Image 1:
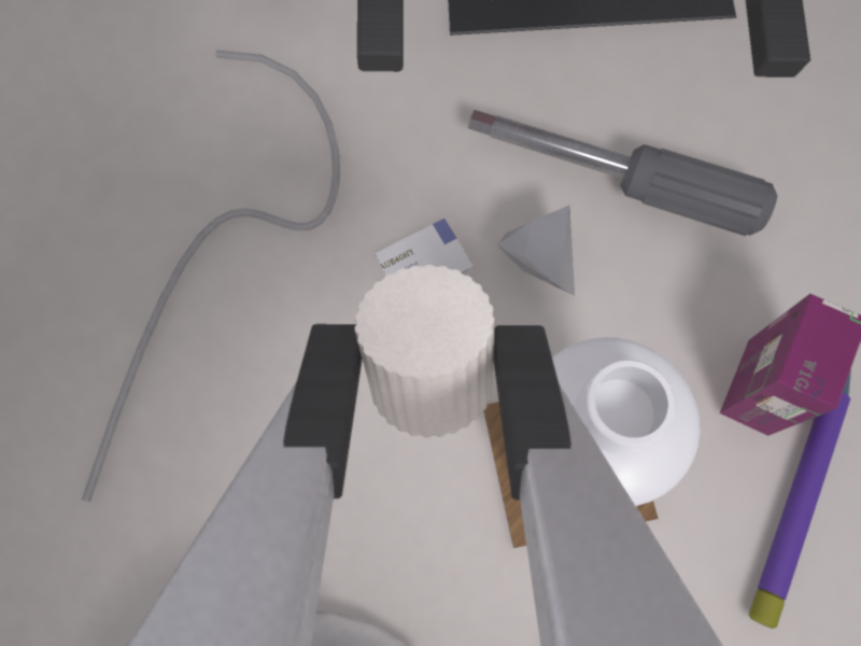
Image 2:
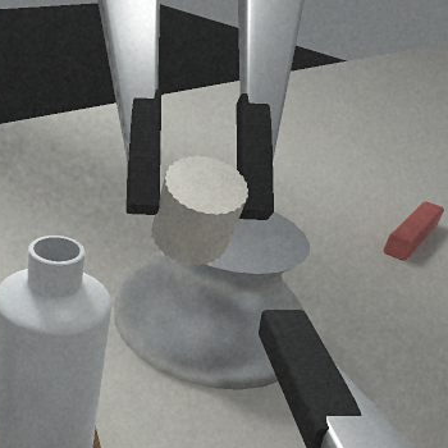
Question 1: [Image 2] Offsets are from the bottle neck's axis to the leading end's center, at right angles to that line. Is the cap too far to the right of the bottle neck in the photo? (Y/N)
Y
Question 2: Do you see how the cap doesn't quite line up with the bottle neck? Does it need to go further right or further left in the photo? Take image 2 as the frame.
It needs to go further left.
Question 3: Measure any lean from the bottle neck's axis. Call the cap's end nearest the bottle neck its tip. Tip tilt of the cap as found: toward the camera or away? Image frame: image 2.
As found, the tip is tilted 17.3° away from the camera.
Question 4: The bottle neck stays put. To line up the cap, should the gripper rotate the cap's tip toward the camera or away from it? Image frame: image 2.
Rotate the tip 17.3° toward the camera.
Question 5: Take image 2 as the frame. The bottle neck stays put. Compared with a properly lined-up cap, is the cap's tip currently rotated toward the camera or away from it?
The tip is rotated 17.3° away from the camera.
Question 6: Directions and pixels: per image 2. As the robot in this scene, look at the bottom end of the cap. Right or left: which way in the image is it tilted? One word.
left
